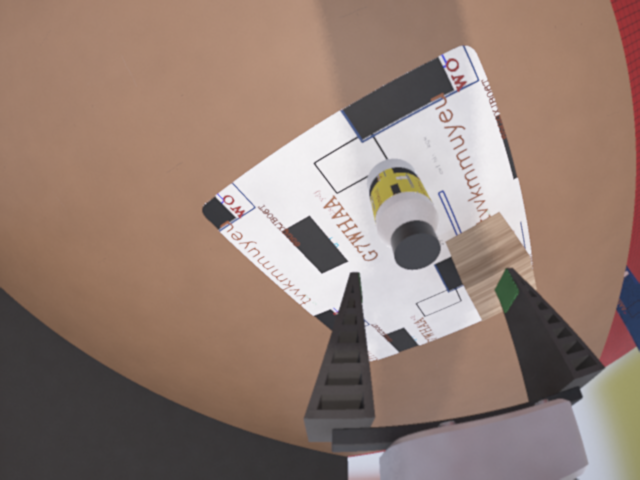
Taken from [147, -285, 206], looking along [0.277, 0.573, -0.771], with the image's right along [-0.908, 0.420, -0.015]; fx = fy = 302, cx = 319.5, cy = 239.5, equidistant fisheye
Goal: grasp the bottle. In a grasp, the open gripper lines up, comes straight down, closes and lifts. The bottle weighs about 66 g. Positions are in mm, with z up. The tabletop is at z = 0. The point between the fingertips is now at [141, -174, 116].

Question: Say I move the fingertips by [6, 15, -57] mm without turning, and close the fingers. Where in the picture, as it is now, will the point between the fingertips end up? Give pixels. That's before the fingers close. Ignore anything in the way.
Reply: [406, 233]

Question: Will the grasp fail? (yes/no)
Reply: no
